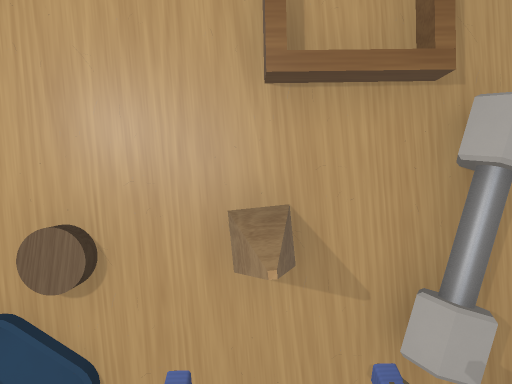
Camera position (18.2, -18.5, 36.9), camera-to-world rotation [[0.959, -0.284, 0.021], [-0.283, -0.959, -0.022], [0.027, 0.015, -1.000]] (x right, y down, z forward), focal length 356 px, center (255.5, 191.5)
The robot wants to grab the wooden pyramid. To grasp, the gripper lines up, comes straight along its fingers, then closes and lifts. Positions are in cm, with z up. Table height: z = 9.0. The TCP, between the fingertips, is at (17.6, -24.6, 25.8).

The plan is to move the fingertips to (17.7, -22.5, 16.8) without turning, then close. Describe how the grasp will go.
It's held firmly, and lifts cleanly.

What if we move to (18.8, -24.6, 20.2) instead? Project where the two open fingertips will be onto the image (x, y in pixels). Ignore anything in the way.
(235, 306) and (355, 303)

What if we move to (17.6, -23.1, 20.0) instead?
(201, 284) and (321, 280)

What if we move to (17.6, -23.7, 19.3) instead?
(206, 291) and (321, 288)

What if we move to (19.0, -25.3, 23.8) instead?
(240, 355) and (392, 350)

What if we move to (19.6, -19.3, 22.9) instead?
(215, 197) and (358, 194)
